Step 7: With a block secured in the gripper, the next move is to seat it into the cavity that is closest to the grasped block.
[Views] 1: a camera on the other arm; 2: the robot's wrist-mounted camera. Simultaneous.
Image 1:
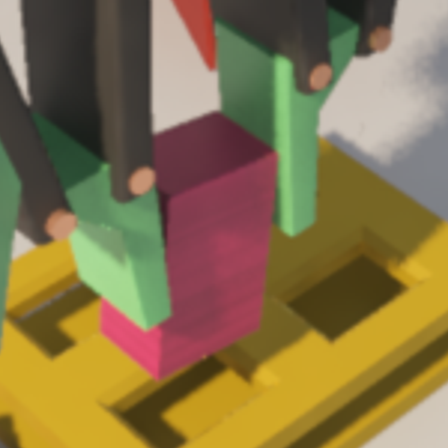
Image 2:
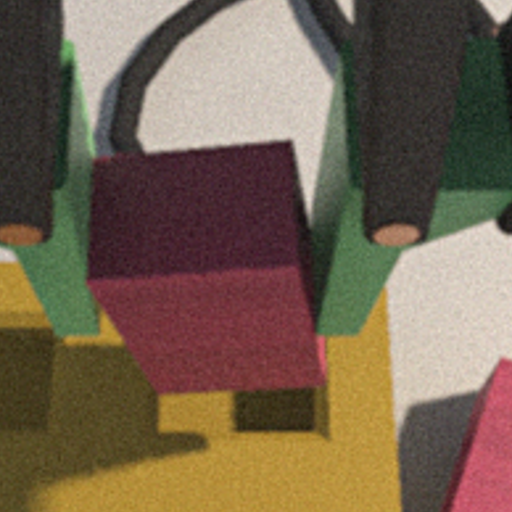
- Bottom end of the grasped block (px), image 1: (180, 331)
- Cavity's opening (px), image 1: (188, 389)
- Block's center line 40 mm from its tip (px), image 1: (193, 156)
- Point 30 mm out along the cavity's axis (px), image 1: (175, 282)
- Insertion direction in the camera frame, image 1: [-0.03, 0.72, 0.69]
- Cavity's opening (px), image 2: (237, 375)
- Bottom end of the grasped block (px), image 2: (241, 337)
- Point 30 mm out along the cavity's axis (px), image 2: (242, 302)
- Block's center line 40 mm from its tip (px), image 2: (191, 213)
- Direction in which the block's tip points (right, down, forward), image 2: [0.17, 0.42, 0.89]
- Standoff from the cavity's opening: 17 mm
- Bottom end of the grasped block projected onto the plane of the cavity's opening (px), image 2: (238, 375)
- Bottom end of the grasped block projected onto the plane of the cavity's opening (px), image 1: (187, 390)
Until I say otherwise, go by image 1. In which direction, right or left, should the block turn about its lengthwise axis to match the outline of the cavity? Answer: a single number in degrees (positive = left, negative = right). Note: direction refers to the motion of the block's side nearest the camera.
1
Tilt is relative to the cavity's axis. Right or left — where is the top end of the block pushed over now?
It is pushed over to the right.
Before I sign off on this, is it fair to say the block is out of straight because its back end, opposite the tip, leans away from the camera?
Yes
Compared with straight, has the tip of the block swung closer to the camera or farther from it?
closer
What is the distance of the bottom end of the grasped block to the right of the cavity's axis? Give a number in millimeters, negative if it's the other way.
0
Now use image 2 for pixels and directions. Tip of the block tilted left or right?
Right
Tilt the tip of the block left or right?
Left
